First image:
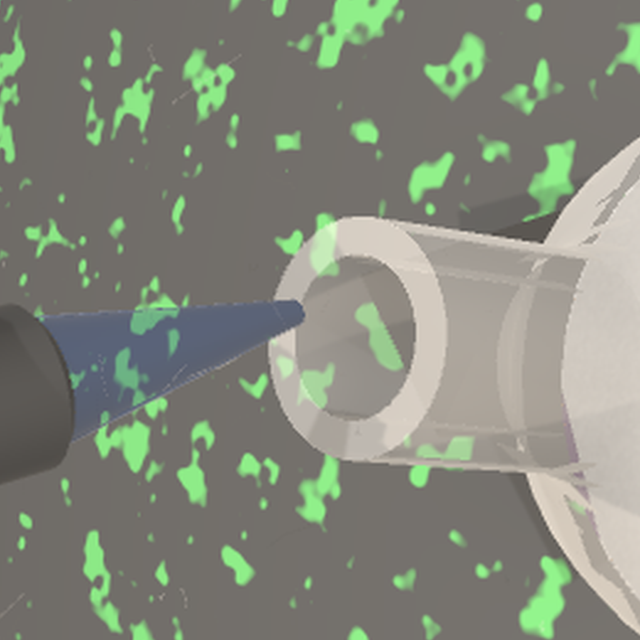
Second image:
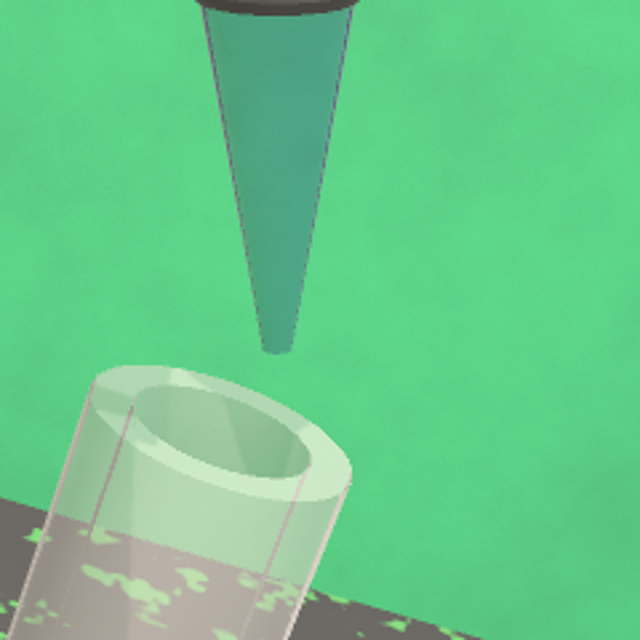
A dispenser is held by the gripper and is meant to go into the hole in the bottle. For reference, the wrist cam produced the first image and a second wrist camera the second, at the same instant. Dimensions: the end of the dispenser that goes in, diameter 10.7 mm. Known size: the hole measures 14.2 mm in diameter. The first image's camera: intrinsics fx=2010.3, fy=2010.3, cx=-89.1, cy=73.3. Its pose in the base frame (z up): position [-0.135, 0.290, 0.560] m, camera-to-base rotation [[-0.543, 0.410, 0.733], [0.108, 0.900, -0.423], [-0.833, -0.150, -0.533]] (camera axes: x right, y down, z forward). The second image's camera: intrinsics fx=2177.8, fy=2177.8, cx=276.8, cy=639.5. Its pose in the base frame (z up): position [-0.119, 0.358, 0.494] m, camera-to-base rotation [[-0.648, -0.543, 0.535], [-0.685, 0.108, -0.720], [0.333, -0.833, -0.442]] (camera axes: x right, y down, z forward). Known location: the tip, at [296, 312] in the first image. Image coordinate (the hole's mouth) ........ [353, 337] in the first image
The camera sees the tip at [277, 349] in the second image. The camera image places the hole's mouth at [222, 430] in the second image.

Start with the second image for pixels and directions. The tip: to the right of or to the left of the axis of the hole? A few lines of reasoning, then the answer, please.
Tip at [277, 349], hole at [222, 430]
Gap along the axis ≈ 7.5 mm
Pushed straight in, it lands at [244, 438]
Its miss has a component of 22.7 px to the right
Scale that way ≈ 13.28 px/mm
Offset = 22.7 / 13.28 = 1.7 mm
=> Right

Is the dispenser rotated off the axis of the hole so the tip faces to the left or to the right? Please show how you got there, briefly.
Tip at [277, 349]
20 mm back along its center line: [277, 77]
If it were straight, that would be at [372, 93]
The difference has a component of 95.1 px to the left
At about 14.38 px/mm, that's 95.1 / 14.38 = 6.6 mm
Its rear end leans asin(6.6 / 20) = 19° that way, so its tip points to the right
=> Right
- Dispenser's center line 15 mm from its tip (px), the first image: [147, 353]
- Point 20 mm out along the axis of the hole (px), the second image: [312, 185]
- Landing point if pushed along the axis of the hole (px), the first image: [360, 319]

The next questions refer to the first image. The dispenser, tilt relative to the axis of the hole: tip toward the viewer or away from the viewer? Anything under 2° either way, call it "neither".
Toward
